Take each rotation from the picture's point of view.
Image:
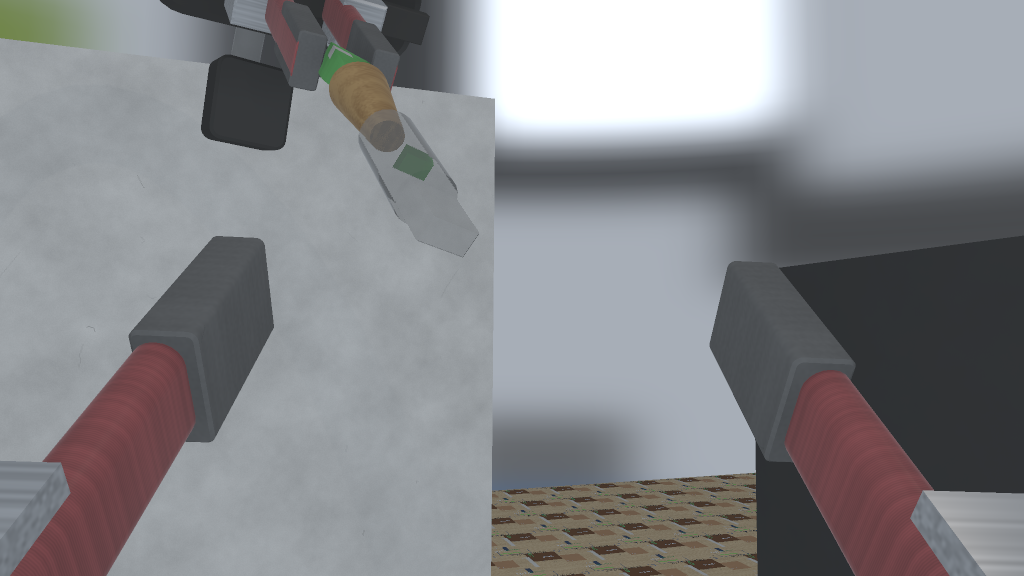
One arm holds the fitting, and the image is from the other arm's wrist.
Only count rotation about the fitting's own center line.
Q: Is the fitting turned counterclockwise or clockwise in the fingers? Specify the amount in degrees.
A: 14° clockwise
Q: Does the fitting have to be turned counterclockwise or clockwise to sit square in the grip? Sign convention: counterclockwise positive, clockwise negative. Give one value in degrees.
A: 14
